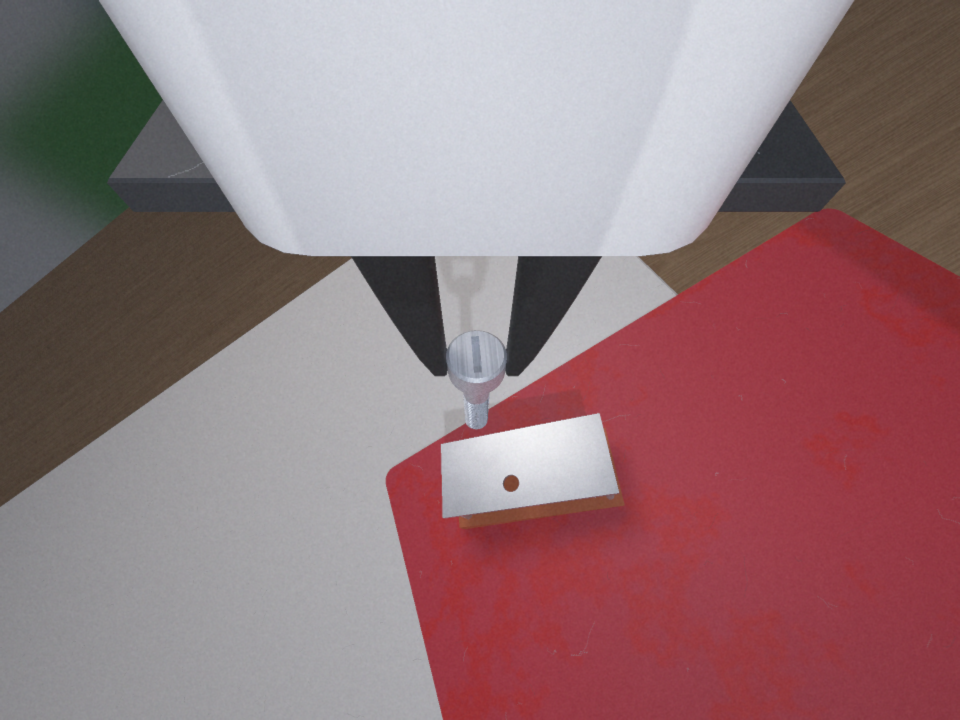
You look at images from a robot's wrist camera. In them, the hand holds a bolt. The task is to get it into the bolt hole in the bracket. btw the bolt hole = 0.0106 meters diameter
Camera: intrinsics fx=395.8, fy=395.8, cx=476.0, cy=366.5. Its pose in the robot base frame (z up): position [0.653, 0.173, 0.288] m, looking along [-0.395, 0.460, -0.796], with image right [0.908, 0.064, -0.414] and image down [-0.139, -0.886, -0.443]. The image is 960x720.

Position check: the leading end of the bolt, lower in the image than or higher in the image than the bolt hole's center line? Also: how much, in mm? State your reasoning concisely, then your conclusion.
Tip at (476, 418), bolt hole at (511, 483)
Gap along the axis ≈ 88.7 mm
Pushed straight in, it lands at (525, 470)
Its miss has a component of 11.7 px toward the top of the picture
Scale that way ≈ 1.65 px/mm
Offset = 11.7 / 1.65 = 7.1 mm
=> Higher, 7.1 mm
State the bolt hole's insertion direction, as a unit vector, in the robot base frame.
[-0.08, -0.01, -1.00]
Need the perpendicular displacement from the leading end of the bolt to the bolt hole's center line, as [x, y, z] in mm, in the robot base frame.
[-9.0, -7.8, 0.8]
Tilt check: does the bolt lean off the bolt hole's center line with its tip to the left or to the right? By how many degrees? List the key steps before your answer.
Tip at (476, 418)
50 mm back along its center line: (476, 361)
If it were straight, that would be at (424, 364)
The difference has a component of 49.2 px to the right
At about 2.9 px/mm, that's 49.2 / 2.9 = 17.0 mm
Its rear end leans asin(17.0 / 50) = 20° that way, so its tip points to the left
=> Left, 20°
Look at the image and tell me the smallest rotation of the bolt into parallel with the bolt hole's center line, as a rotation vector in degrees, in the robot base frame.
[1, -20, 0]
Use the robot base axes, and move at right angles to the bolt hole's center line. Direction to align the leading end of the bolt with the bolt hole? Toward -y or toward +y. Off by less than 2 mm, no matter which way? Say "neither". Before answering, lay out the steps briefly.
Move to the right ≈ -9.5 mm, along [0.99, 0.07, -0.08]
Move toward the bottom of the picture ≈ 7.1 mm, along [0.07, -1.00, 0.01]
y: -9.5 × 0.07 + 7.1 × -1.0 = -7.8 mm
=> -y
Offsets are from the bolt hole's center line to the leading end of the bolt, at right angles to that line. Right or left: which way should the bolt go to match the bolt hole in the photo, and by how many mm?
Left, 9.5 mm
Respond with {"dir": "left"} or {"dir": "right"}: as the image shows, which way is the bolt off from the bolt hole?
{"dir": "right"}
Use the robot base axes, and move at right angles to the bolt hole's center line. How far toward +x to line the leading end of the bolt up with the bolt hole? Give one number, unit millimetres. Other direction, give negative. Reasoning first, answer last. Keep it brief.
Move to the right ≈ -9.5 mm, along [0.99, 0.07, -0.08]
Move toward the bottom of the picture ≈ 7.1 mm, along [0.07, -1.00, 0.01]
x: -9.5 × 0.99 + 7.1 × 0.07 = -8.9 mm
=> -8.9
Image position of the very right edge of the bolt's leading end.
(487, 418)
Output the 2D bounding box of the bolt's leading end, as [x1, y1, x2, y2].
[465, 408, 487, 429]
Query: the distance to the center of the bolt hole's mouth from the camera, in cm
25.3 cm
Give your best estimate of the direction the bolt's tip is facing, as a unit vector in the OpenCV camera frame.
[0.00, 0.48, 0.88]
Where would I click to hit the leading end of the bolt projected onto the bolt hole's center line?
(455, 437)
